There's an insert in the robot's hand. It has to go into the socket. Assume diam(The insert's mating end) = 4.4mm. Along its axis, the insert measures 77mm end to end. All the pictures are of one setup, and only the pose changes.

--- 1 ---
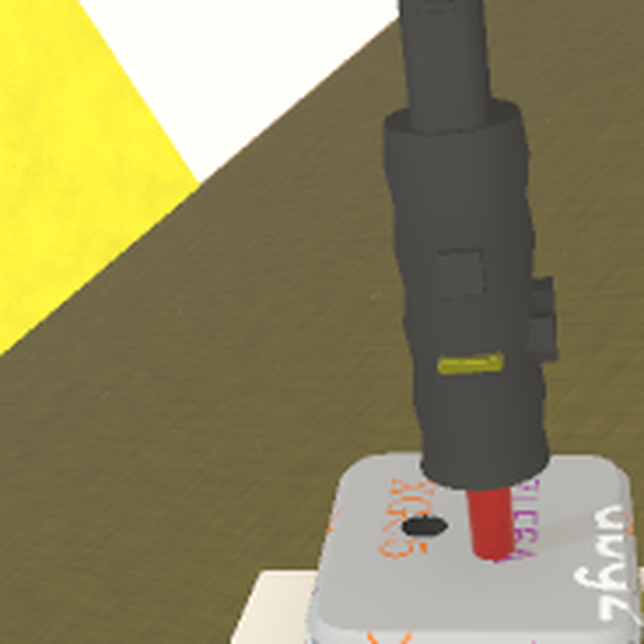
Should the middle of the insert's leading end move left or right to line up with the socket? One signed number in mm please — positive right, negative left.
-6.9

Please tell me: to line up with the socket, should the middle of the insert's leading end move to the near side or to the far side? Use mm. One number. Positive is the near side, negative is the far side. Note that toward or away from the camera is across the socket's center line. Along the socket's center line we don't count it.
-5.6

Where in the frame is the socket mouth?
x=424, y=526

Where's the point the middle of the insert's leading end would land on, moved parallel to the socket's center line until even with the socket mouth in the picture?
x=494, y=552

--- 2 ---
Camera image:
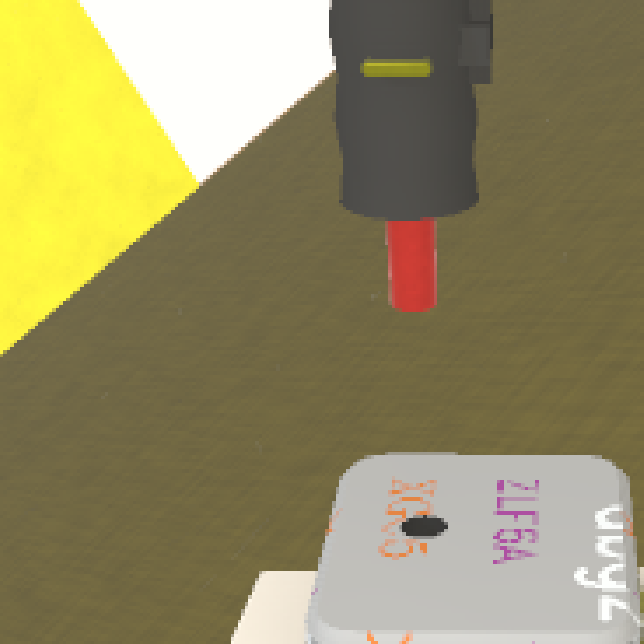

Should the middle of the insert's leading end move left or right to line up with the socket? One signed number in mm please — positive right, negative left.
0.0

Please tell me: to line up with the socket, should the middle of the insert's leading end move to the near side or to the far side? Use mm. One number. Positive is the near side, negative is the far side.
0.0

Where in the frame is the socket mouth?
x=424, y=526

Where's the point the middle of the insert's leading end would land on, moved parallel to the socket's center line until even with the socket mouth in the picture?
x=424, y=526

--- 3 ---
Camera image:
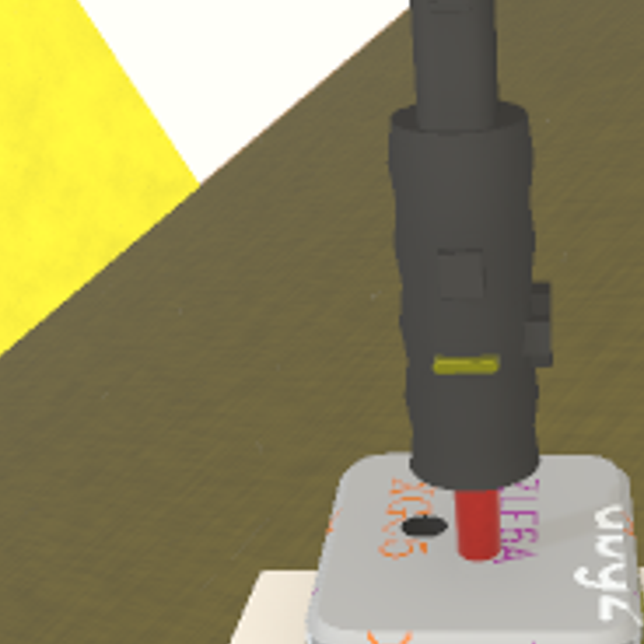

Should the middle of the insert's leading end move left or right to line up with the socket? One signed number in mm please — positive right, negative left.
-5.4

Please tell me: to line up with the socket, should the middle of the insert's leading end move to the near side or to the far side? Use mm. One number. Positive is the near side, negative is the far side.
-5.6

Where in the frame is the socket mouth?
x=424, y=526

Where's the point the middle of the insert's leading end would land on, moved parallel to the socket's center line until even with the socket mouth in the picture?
x=479, y=552

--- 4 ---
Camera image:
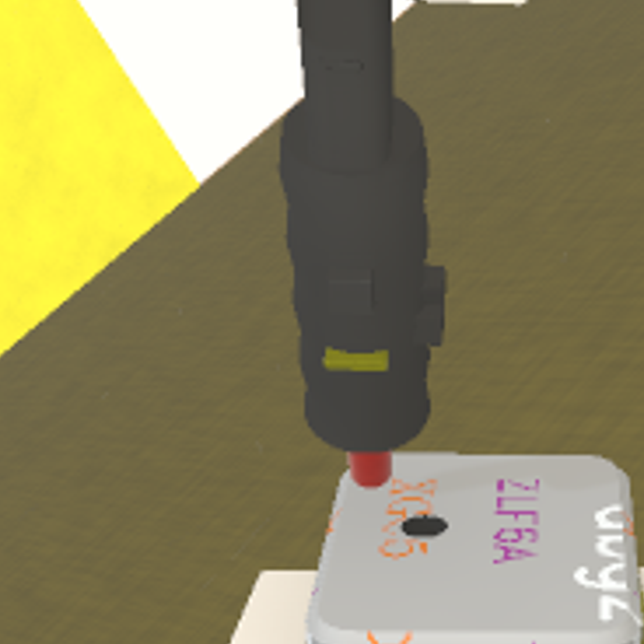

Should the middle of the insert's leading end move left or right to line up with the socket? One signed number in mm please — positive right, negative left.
5.2

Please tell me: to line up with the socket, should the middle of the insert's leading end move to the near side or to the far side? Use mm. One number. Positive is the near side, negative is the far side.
6.4

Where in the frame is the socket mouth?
x=424, y=526

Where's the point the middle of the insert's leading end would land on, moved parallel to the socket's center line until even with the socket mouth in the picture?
x=372, y=499

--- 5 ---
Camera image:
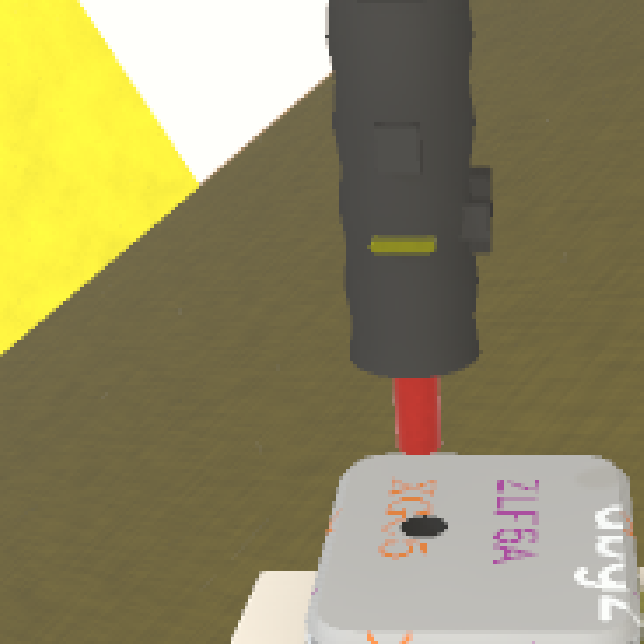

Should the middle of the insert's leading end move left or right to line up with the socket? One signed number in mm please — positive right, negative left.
0.1

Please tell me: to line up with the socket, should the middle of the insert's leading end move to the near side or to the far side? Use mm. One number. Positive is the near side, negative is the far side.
0.1

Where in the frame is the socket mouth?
x=424, y=526

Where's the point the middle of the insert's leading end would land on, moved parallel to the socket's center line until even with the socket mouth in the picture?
x=423, y=526

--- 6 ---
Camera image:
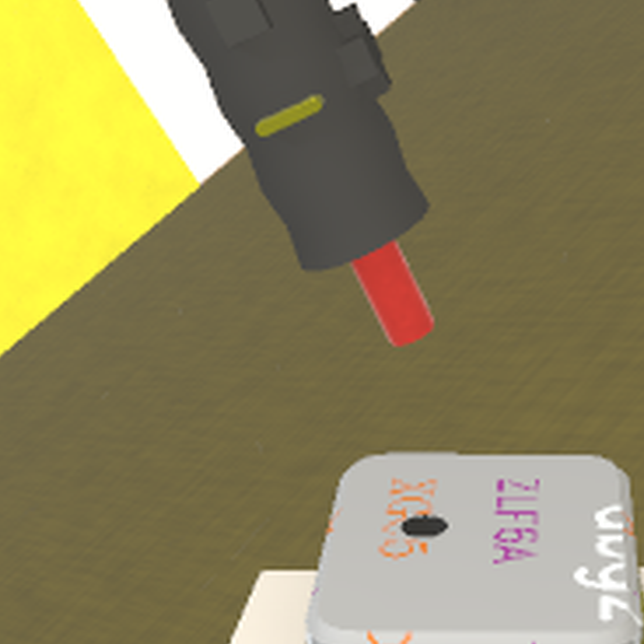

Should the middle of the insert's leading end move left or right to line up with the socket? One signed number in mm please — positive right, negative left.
0.2

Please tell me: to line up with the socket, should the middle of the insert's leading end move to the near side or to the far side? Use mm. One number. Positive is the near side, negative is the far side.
-5.8

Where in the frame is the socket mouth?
x=424, y=526

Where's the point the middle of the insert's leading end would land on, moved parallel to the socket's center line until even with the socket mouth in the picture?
x=423, y=555

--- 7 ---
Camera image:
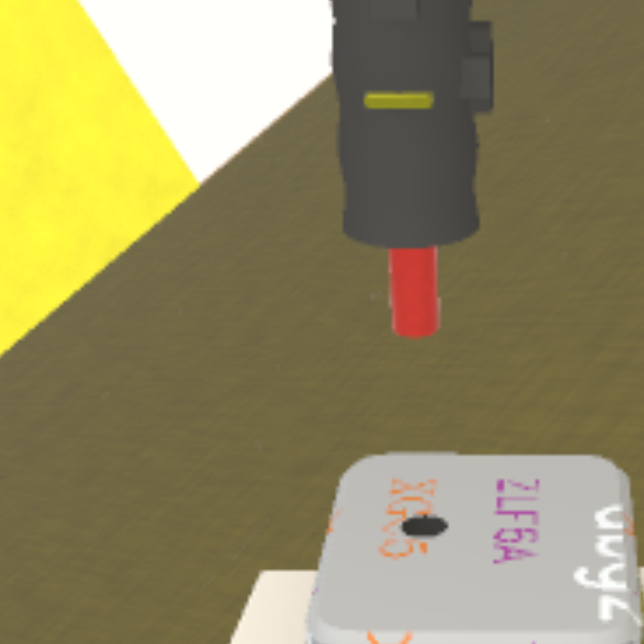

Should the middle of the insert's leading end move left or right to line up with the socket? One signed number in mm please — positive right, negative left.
0.0

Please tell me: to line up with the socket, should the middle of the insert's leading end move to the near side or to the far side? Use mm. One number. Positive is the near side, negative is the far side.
0.1

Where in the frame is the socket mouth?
x=424, y=526

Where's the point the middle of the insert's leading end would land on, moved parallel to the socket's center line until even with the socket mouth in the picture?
x=424, y=526

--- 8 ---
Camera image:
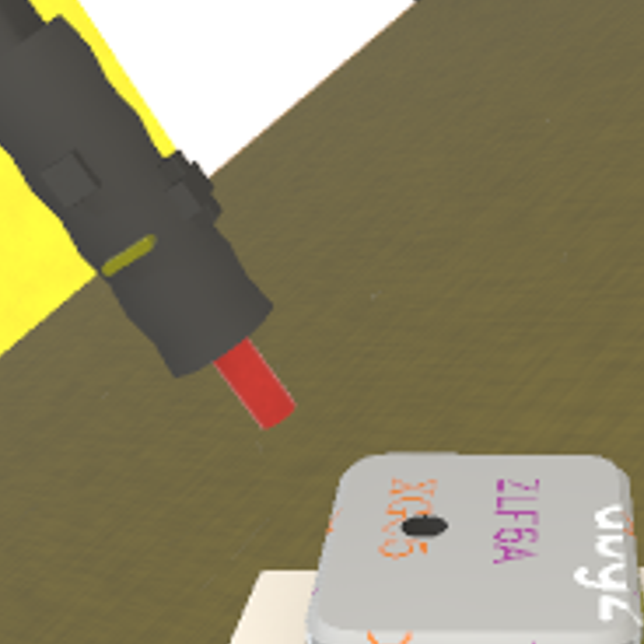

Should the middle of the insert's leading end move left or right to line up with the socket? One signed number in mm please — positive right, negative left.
14.0

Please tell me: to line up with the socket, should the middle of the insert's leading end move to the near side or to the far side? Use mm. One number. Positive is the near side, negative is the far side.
10.6

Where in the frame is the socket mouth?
x=424, y=526

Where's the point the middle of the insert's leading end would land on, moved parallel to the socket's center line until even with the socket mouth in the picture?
x=285, y=487
